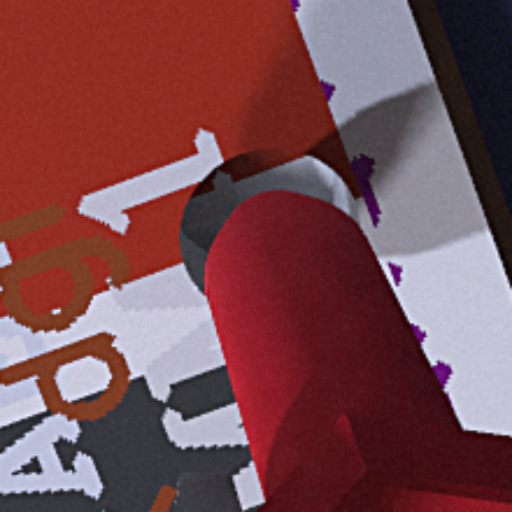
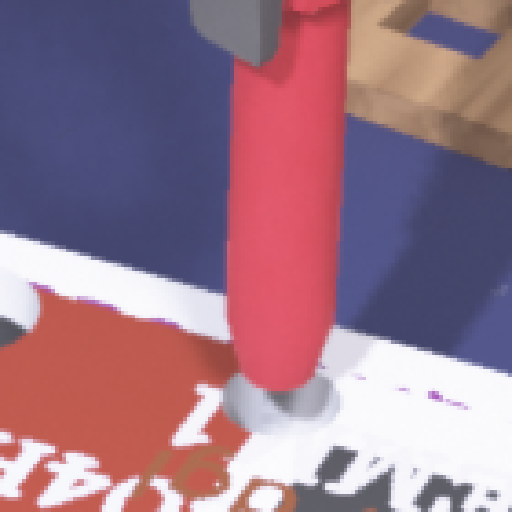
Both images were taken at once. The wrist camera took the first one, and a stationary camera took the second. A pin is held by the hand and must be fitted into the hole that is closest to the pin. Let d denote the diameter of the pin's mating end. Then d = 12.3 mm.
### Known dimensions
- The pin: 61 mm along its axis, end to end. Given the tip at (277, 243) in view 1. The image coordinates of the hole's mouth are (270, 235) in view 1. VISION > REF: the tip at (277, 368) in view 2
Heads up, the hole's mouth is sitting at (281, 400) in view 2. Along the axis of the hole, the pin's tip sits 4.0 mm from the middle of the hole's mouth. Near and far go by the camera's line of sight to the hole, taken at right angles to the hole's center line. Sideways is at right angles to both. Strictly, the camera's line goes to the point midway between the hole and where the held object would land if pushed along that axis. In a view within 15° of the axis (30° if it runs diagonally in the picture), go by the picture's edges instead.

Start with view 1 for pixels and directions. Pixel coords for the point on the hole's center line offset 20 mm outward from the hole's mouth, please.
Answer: (306, 330)
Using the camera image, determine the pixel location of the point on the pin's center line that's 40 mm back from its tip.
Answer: (364, 466)
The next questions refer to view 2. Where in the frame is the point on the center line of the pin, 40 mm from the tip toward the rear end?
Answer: (290, 69)
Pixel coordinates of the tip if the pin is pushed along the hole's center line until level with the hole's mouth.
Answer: (276, 397)
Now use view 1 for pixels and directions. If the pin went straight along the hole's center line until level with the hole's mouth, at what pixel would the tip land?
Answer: (270, 226)
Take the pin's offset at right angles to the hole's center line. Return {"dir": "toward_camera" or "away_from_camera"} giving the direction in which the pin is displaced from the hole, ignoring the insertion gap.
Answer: {"dir": "toward_camera"}
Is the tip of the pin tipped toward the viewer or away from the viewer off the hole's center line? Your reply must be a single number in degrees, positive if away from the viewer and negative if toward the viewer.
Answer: 0
